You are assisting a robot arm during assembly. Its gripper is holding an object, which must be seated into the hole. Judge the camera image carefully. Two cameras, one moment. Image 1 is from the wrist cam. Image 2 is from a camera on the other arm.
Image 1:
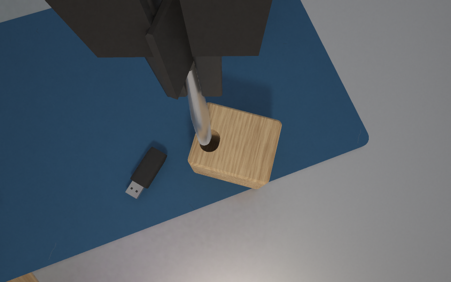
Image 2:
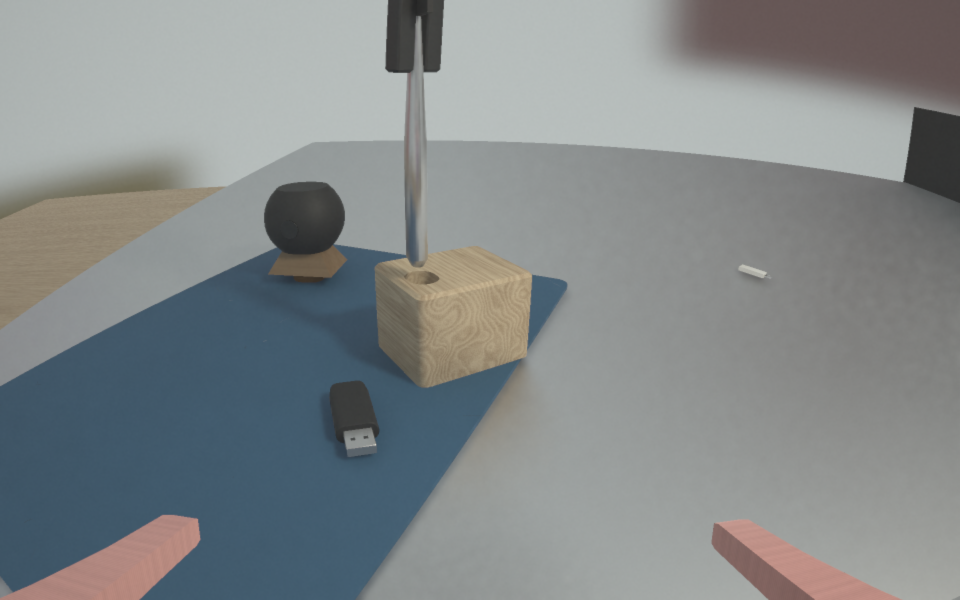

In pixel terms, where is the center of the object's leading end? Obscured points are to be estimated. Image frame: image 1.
(205, 139)

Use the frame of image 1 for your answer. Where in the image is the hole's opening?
(209, 140)

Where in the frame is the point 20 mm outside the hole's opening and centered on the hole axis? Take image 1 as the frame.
(209, 133)

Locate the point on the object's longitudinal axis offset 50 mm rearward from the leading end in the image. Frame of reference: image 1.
(200, 118)

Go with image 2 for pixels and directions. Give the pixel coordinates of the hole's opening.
(421, 277)

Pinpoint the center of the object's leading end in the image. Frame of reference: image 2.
(417, 264)

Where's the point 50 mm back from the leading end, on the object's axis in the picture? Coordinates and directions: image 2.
(415, 160)

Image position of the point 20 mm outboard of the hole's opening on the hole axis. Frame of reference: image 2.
(421, 237)

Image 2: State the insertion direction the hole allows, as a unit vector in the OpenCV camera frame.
[-0.02, 0.92, 0.39]

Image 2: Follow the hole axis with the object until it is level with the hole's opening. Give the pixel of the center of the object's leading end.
(417, 279)

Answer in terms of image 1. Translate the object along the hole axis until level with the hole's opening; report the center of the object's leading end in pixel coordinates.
(205, 141)

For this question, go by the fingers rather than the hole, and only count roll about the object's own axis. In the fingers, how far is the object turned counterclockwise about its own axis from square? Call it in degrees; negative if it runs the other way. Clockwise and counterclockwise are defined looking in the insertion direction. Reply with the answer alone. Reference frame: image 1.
-20

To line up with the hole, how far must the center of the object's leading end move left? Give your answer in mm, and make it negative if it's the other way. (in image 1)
-3.3

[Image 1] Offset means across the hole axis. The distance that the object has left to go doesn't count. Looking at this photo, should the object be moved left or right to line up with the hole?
It should be moved right.

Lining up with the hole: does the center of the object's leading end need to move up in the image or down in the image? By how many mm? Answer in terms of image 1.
up, 0.6 mm

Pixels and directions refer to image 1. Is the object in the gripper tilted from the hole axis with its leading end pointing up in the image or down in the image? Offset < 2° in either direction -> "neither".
neither
